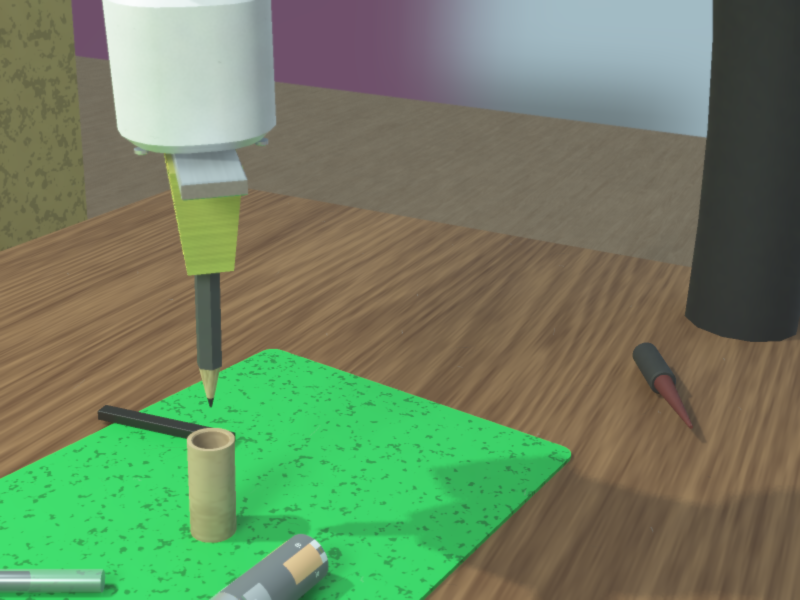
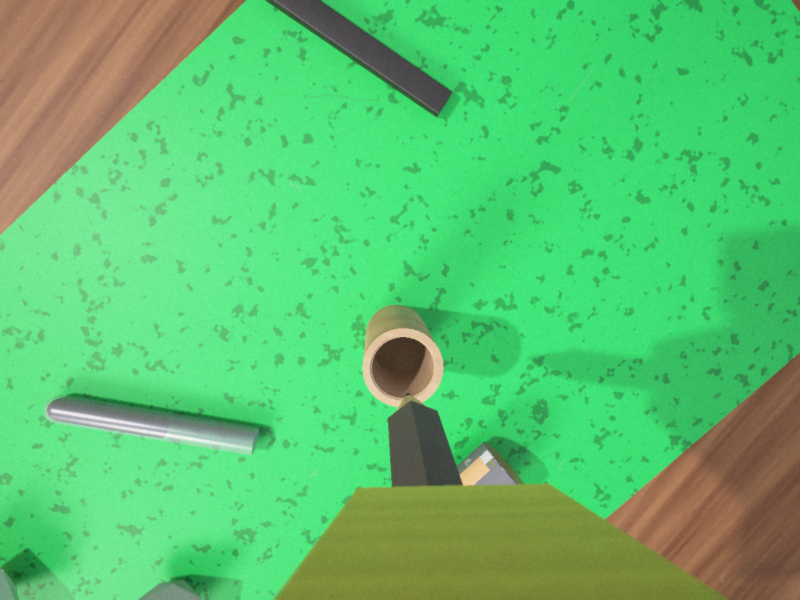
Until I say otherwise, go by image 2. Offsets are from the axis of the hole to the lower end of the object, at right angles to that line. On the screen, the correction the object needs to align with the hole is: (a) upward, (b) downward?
(a) upward
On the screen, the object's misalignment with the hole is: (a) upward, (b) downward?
(b) downward
